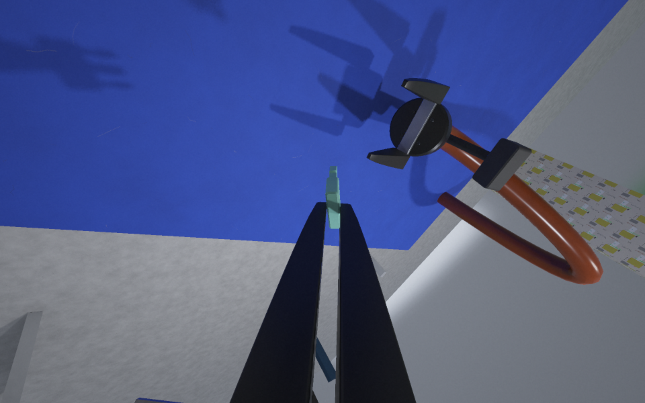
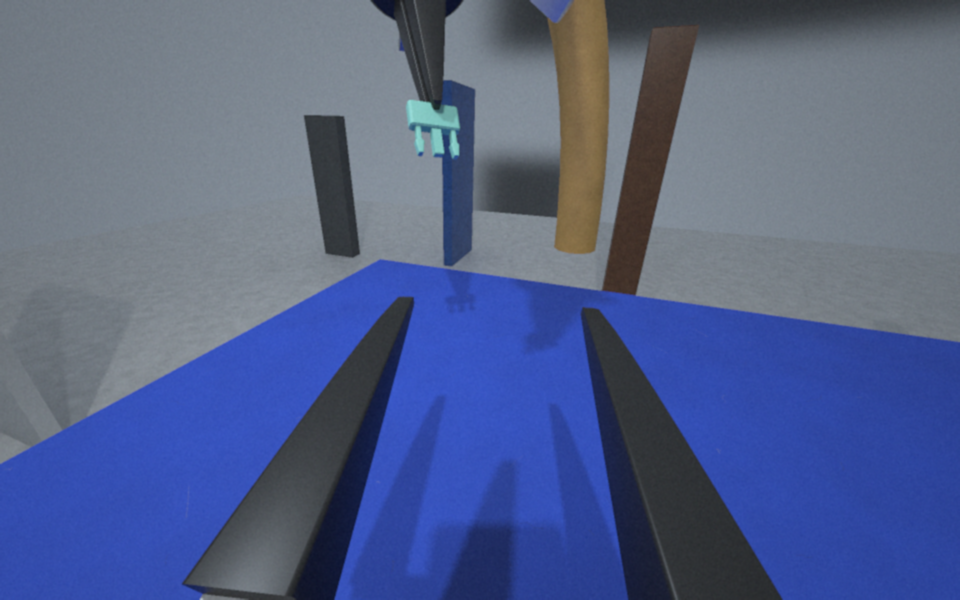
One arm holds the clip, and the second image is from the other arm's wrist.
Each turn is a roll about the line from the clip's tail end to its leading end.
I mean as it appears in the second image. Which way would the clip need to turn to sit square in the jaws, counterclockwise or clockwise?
counterclockwise

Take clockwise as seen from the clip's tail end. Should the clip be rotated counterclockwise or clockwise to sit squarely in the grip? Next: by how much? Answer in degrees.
6.8 degrees clockwise

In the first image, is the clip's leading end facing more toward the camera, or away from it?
away

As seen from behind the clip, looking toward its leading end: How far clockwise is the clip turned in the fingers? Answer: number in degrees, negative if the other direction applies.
-6.8
